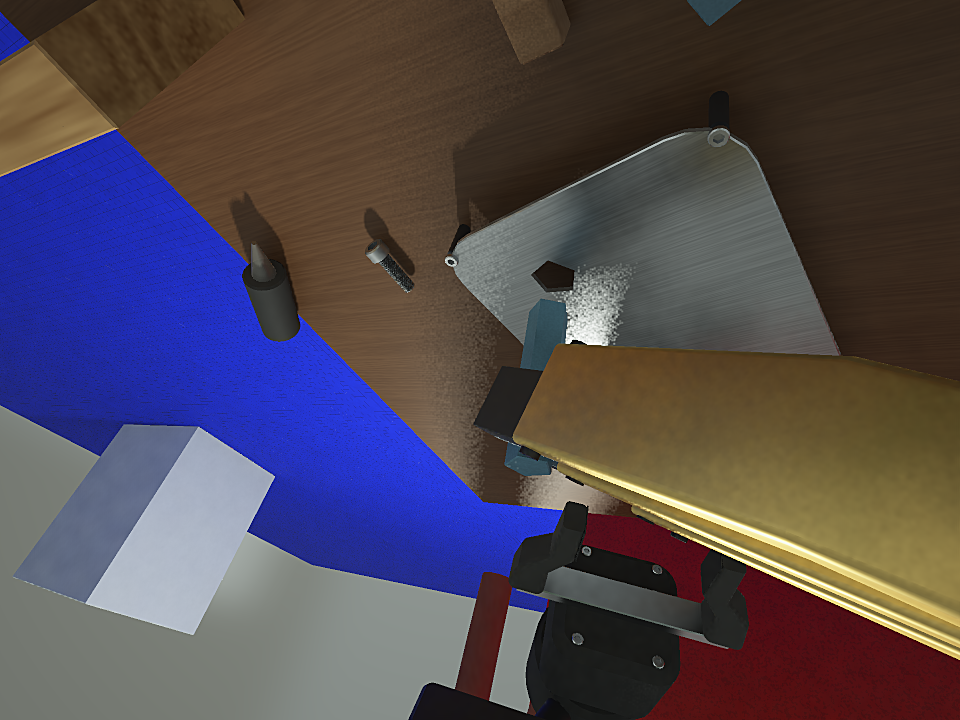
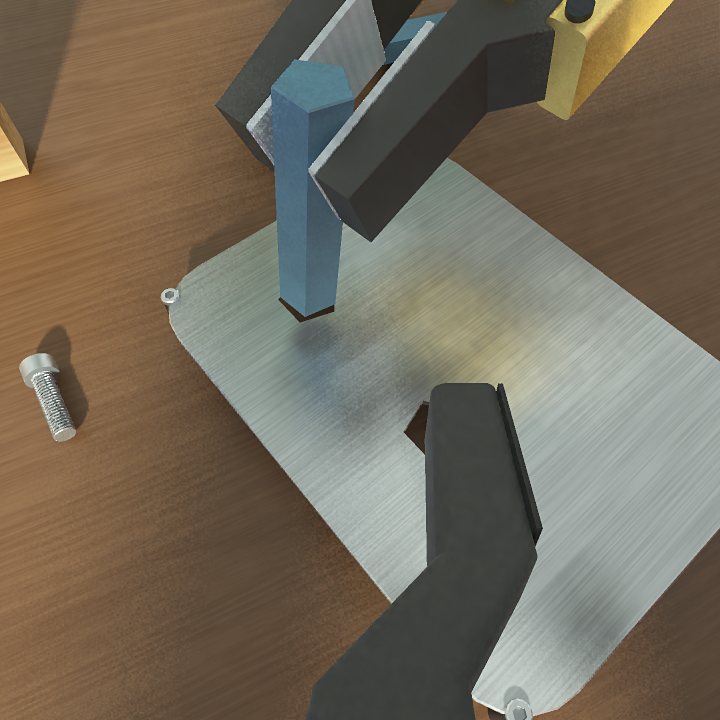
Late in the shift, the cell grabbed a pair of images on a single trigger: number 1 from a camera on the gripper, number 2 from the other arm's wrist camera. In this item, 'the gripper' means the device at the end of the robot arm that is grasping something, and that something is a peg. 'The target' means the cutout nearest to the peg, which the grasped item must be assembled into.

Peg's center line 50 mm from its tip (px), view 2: x=313, y=136
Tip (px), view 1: x=549, y=310
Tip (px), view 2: x=308, y=294
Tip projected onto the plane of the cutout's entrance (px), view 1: x=554, y=290

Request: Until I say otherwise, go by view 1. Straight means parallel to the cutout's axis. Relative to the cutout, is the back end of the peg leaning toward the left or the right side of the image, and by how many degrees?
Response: Toward the right side, 5 degrees

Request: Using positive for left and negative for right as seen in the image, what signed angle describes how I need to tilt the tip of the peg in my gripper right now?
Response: -5°

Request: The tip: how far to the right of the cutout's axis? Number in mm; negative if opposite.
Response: +1.3

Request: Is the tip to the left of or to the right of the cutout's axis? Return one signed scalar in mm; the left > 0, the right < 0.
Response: -1.3

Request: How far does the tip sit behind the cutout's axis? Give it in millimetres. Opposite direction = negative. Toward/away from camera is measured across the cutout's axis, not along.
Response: +6.3

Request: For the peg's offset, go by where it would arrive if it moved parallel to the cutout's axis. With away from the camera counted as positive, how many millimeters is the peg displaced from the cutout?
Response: 6.3 mm
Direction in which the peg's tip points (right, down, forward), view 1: [0.18, -0.82, 0.55]
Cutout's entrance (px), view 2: x=308, y=297
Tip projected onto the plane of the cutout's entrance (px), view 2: x=311, y=316

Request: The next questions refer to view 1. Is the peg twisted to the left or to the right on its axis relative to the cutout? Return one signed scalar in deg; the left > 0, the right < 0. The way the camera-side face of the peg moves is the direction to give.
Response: +9

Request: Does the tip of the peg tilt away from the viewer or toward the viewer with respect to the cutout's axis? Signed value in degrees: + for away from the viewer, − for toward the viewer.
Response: 0

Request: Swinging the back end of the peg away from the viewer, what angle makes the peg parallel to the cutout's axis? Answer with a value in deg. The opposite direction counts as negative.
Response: 0
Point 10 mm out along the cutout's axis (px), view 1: x=549, y=298
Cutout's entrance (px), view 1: x=554, y=278

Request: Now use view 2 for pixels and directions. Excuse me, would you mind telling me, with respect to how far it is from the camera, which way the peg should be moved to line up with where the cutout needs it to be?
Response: Farther from the camera
